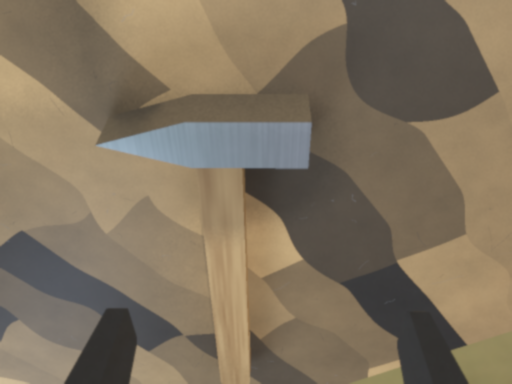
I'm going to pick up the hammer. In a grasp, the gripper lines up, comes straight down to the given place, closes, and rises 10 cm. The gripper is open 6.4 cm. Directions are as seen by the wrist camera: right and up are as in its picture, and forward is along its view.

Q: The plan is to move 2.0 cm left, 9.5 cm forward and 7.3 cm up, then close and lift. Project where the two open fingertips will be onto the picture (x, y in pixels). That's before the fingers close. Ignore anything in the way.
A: (142, 98) and (288, 98)

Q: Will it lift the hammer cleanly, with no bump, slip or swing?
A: No

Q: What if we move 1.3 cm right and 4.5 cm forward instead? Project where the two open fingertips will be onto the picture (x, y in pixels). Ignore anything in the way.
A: (205, 285) and (398, 287)

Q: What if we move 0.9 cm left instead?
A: (95, 323) and (364, 326)

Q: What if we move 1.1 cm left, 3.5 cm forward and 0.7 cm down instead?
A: (125, 313) and (330, 315)

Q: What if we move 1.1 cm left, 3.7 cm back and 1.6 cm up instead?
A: (3, 288) and (403, 292)

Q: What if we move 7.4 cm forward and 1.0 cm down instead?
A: (181, 297) and (344, 299)
